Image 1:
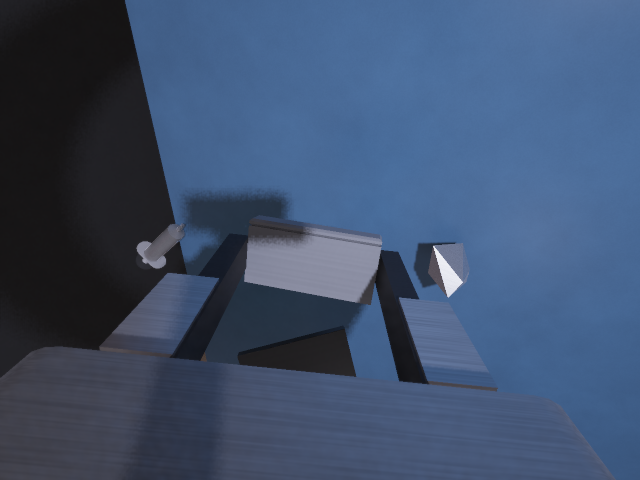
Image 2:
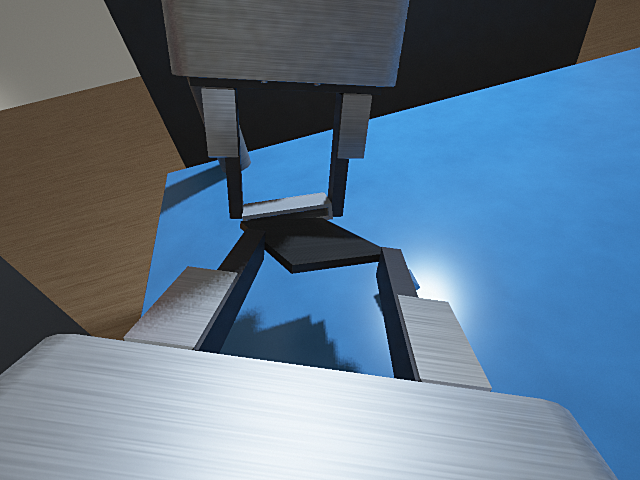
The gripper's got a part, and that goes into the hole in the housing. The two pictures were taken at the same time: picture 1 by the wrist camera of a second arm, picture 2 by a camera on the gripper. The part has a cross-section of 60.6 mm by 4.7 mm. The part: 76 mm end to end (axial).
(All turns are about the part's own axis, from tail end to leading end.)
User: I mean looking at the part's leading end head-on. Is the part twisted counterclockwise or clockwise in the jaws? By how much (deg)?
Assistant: Clockwise, 2°

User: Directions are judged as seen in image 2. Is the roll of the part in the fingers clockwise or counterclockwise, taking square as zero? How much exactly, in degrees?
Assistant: Counterclockwise, 2°

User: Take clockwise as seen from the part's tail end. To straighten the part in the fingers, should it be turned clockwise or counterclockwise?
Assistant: Clockwise
